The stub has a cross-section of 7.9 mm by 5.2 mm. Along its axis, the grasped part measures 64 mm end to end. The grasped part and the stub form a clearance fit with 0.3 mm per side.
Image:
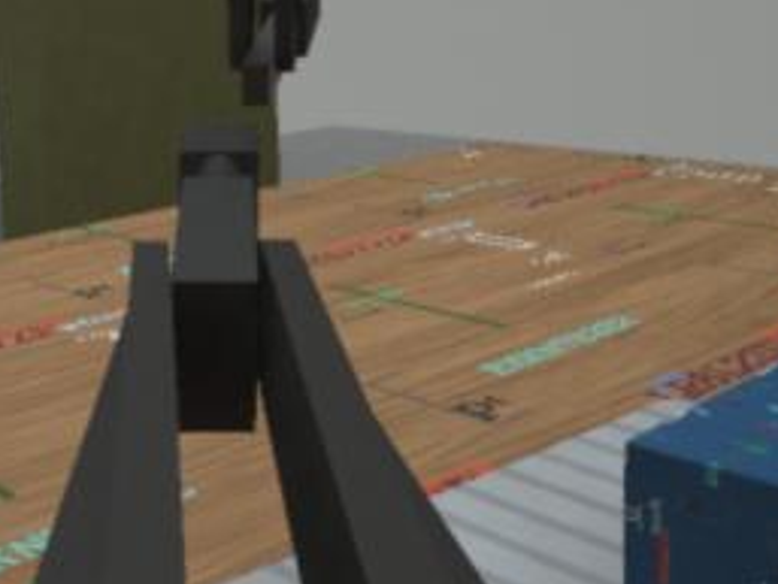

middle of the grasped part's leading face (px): (220, 169)
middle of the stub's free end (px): (256, 85)
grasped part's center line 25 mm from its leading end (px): (218, 225)
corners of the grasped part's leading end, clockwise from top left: (183, 124), (257, 124), (256, 213), (183, 213)
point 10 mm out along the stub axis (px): (250, 97)
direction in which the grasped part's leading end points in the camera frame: [0.04, -0.28, 0.96]
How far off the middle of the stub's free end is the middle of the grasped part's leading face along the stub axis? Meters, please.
Hard to tell from nearly end-on: probably 0.0430 to 0.0680 m. A side view would help.
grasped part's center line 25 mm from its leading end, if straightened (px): (194, 225)
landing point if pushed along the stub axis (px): (261, 78)
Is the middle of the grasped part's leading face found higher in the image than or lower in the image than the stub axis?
higher
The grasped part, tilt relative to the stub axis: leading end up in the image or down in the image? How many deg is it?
0 degrees
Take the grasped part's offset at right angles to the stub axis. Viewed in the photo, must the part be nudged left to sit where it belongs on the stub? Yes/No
Yes
